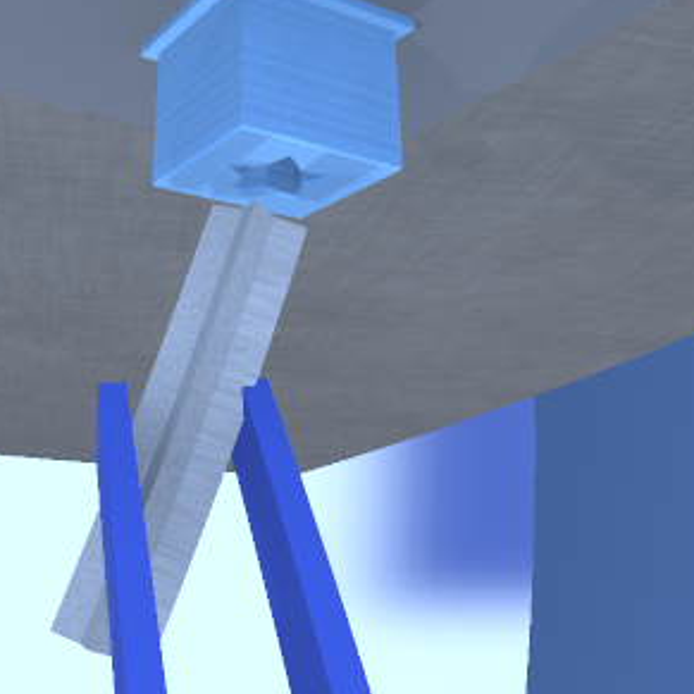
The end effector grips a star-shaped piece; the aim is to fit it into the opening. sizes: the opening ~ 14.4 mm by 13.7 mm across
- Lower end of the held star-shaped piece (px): [261, 222]
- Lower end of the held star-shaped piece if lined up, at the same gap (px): [273, 219]

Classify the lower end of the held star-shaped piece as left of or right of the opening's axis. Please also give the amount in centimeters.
0.16 cm left

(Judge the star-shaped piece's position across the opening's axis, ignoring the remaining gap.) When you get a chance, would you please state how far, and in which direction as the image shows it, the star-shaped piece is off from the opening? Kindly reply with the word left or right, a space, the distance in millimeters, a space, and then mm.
left 1.6 mm

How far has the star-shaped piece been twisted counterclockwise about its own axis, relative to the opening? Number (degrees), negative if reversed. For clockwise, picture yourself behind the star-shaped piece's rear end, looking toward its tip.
+21

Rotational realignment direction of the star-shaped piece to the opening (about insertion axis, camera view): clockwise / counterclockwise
clockwise

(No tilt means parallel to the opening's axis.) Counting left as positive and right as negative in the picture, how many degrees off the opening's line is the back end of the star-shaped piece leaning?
16°

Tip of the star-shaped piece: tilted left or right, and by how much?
Right by 16°
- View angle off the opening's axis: 69 deg
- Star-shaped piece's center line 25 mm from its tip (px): [198, 402]

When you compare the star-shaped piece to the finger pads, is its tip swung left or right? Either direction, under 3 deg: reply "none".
Right
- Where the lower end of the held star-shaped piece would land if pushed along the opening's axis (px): [261, 181]
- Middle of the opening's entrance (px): [274, 179]
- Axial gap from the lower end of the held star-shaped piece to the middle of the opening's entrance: 0.56 cm
